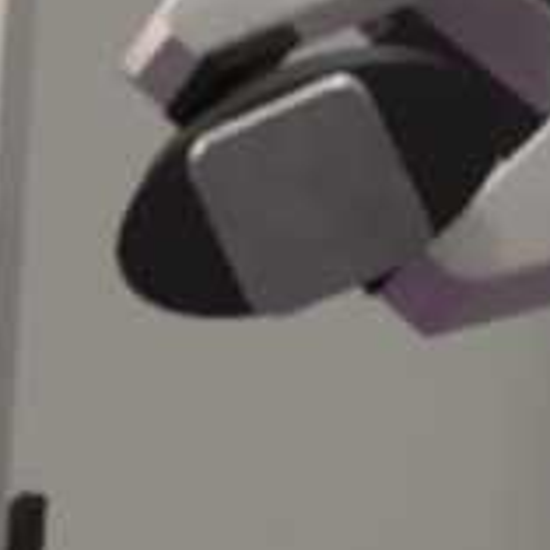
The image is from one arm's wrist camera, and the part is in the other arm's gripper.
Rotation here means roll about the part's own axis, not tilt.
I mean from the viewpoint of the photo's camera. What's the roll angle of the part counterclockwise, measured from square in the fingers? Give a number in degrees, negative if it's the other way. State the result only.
-25
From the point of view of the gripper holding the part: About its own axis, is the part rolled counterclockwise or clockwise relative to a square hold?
counterclockwise
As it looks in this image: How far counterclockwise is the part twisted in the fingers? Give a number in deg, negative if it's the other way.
-25
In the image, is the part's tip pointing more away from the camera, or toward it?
toward
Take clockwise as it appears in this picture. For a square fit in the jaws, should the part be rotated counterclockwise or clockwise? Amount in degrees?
25° counterclockwise
